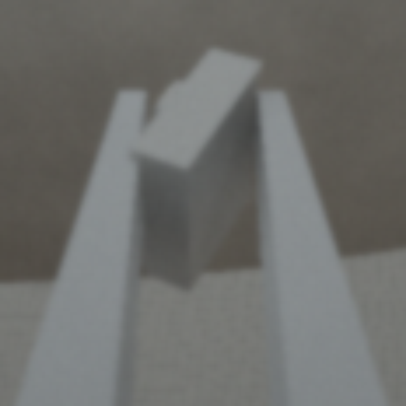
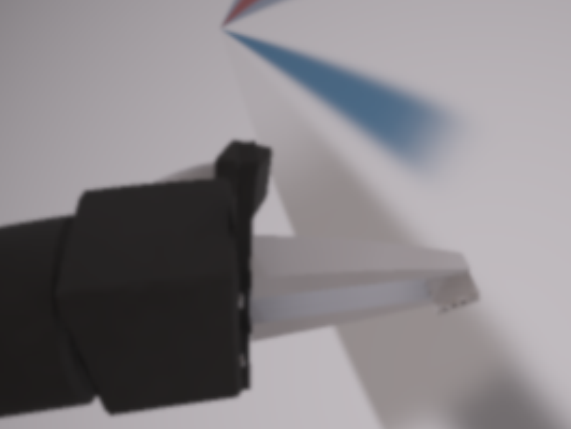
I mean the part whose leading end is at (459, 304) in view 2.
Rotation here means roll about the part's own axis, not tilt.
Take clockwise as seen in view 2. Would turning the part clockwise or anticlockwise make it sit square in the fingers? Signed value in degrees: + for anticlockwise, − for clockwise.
-26
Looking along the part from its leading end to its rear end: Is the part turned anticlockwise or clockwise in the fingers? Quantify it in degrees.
26° anticlockwise
